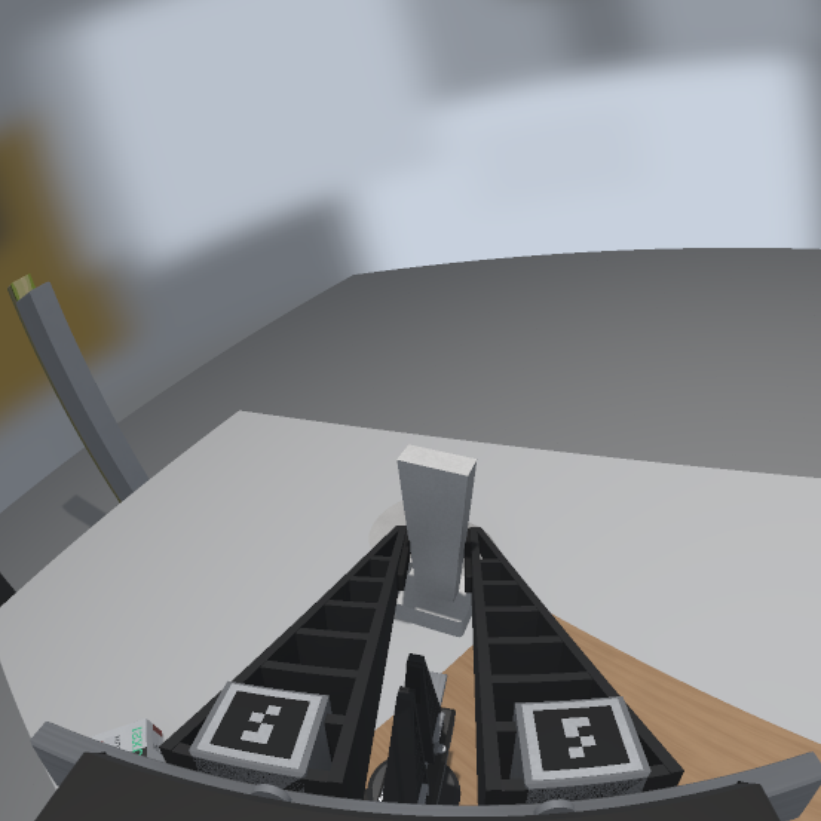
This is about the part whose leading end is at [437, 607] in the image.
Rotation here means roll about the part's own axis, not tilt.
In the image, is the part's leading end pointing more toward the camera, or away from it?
Away
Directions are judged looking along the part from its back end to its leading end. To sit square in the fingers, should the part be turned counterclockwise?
Yes
